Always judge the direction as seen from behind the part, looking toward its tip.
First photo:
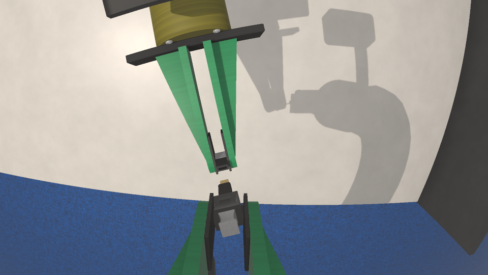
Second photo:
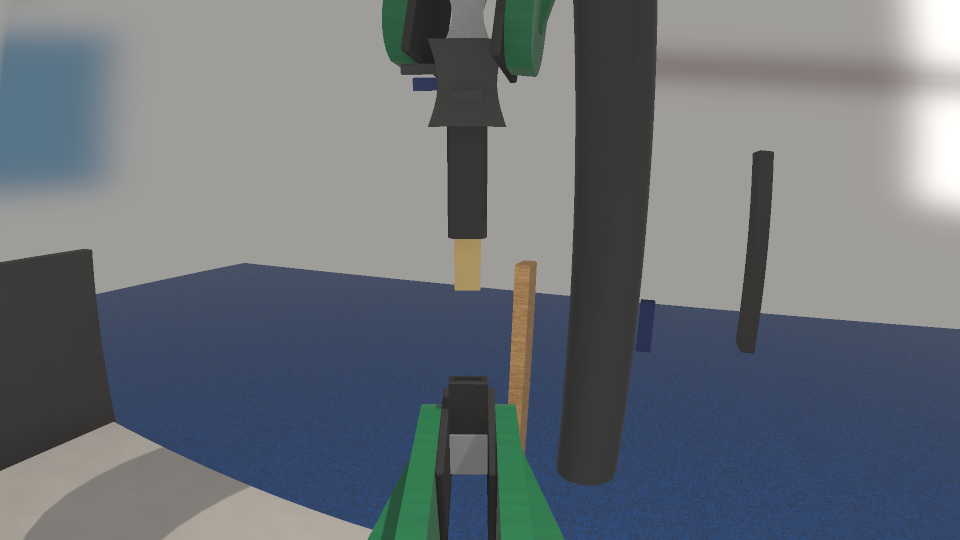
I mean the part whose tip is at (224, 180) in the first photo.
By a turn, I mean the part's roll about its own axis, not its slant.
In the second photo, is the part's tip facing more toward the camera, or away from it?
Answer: Away
